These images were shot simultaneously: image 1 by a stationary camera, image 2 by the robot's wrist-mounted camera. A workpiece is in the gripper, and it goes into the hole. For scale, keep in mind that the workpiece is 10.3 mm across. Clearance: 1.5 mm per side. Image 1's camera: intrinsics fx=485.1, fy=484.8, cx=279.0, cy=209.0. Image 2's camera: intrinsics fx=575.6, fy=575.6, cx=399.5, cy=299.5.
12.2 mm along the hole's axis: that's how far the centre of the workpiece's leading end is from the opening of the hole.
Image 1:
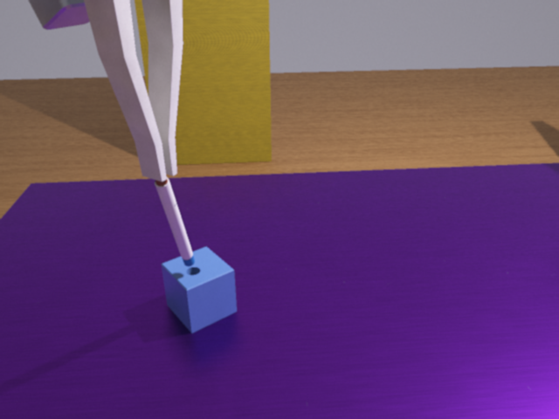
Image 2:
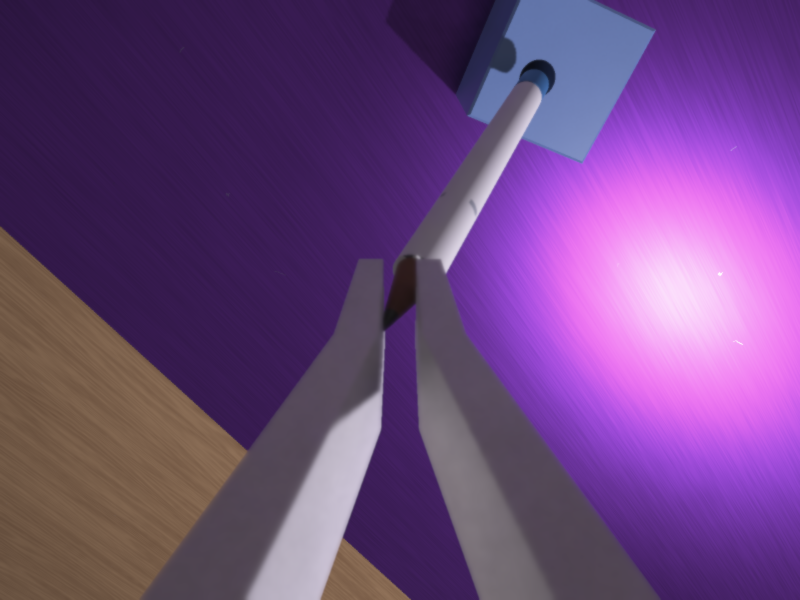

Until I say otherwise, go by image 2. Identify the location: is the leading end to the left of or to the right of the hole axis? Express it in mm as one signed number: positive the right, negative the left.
-4
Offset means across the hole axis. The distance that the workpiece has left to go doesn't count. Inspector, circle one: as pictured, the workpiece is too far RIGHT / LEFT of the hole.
Left
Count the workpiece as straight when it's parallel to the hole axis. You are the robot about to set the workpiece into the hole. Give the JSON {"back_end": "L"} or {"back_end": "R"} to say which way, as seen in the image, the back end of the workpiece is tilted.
{"back_end": "L"}
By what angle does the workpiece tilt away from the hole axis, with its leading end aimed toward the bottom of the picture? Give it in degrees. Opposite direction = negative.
-12
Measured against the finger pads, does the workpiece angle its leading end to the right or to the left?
Right
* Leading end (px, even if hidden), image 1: (189, 262)
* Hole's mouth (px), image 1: (193, 271)
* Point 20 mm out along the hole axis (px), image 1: (191, 253)
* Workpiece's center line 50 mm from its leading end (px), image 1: (179, 232)
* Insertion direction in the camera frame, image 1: [0.01, 0.88, 0.48]
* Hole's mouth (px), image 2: (537, 79)
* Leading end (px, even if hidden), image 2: (534, 83)
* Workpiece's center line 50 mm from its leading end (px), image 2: (497, 142)
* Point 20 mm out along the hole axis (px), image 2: (549, 86)
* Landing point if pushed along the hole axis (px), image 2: (527, 78)
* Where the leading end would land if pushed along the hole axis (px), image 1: (190, 273)
